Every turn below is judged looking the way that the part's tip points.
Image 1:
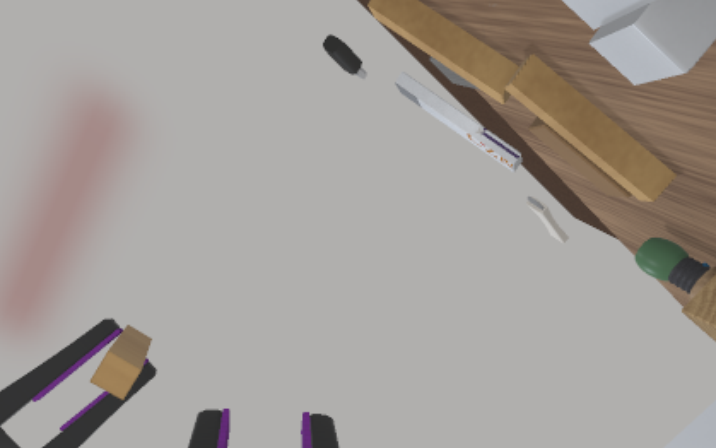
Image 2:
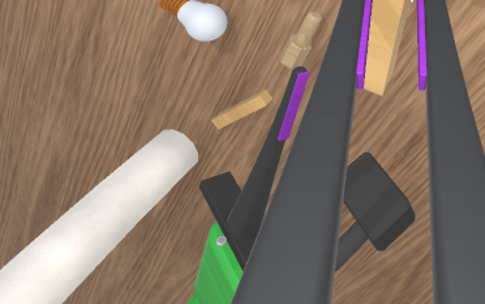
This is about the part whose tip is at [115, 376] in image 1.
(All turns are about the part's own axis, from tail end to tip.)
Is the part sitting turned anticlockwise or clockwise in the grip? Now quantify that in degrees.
Clockwise, 19°
